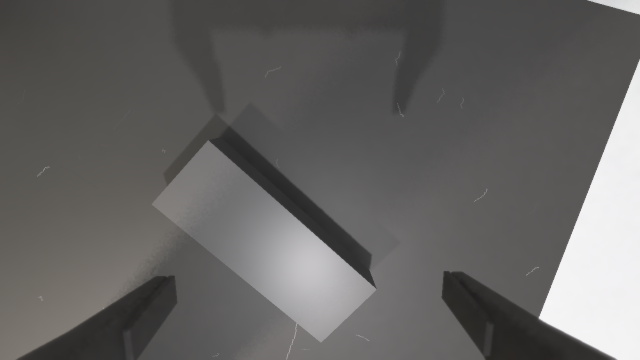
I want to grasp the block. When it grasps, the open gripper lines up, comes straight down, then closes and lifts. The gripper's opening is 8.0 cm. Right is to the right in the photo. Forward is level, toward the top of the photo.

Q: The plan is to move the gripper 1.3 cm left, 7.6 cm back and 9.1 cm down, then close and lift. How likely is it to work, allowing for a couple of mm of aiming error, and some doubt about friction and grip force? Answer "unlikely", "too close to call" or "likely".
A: unlikely
